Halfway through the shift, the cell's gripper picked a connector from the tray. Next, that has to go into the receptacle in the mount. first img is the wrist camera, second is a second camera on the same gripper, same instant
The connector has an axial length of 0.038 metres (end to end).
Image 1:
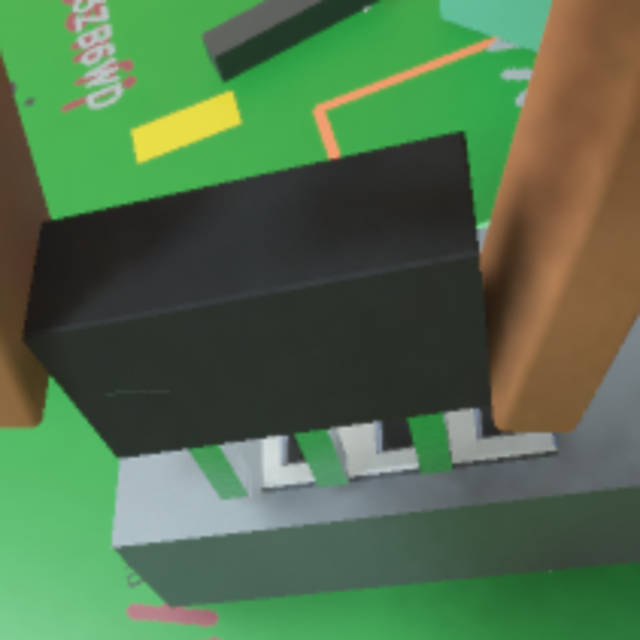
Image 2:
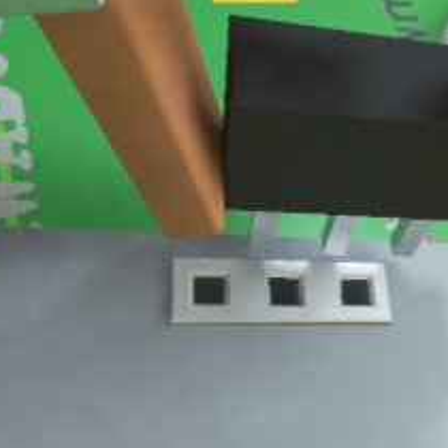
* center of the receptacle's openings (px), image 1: (400,427)
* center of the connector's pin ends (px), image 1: (333,472)
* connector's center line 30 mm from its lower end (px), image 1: (263,299)
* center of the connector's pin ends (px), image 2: (332,245)
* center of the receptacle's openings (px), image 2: (285,289)
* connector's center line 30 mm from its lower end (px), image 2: (378,121)
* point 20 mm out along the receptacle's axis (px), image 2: (303,221)
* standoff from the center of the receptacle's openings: 3.0 mm
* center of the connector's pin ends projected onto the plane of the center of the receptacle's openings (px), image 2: (329,254)
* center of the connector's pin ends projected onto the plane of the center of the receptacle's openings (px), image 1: (338,485)

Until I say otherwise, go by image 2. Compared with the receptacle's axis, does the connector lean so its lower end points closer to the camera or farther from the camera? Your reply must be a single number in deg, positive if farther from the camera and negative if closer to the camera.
0

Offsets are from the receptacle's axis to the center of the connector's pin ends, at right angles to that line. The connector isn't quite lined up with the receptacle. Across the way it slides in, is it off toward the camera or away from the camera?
away

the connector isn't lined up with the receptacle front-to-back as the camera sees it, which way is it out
back, away from the camera

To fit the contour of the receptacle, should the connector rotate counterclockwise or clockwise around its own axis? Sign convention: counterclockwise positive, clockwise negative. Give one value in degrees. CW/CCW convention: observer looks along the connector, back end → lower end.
0
